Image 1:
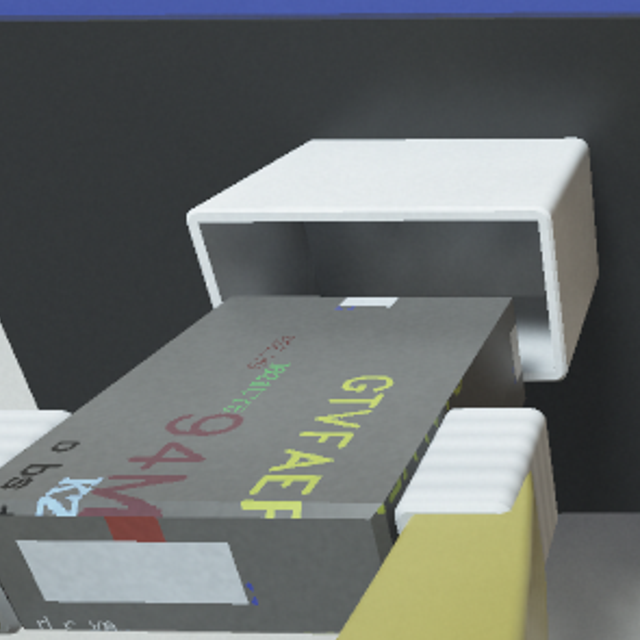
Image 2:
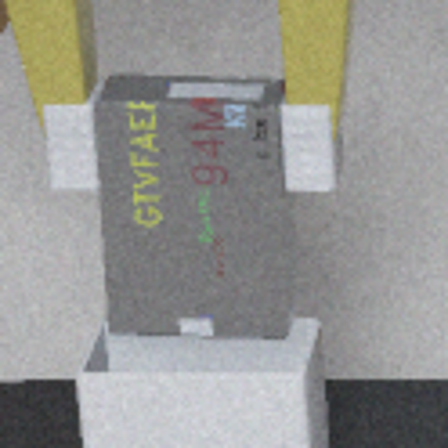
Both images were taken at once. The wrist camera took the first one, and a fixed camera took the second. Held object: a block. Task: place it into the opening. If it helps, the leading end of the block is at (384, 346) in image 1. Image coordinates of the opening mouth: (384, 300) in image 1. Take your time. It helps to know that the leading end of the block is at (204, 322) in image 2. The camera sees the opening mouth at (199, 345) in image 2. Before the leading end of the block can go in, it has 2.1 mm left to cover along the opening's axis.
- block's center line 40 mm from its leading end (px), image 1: (214, 546)
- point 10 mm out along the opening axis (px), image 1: (356, 334)
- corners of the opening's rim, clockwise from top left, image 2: (104, 321), (312, 320), (296, 371), (83, 371)
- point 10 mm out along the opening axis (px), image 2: (194, 293)
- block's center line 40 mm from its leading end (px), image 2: (193, 110)
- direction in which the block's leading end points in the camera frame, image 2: [-0.02, 0.92, 0.39]
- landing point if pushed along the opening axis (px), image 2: (205, 333)
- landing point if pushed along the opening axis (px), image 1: (390, 339)
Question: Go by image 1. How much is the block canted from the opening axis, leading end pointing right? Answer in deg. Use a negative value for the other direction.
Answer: 2
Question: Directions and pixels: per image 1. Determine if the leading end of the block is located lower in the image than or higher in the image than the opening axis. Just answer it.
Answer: lower
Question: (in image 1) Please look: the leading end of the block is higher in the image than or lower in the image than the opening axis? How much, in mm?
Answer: lower, 4.5 mm
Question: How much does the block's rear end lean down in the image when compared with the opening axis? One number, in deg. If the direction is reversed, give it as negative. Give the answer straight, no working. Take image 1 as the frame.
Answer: 0
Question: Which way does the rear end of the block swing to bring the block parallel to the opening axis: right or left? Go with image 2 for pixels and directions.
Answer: left
